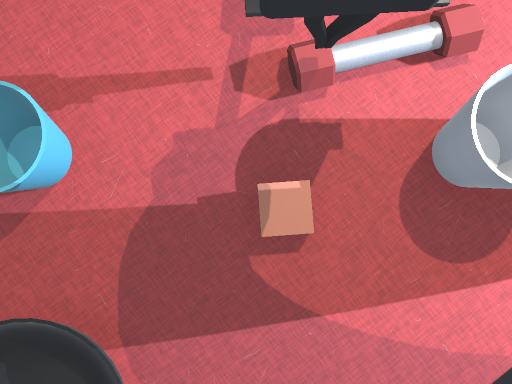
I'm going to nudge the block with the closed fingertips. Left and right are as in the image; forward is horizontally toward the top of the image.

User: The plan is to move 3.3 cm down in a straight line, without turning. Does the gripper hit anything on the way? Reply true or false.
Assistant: true
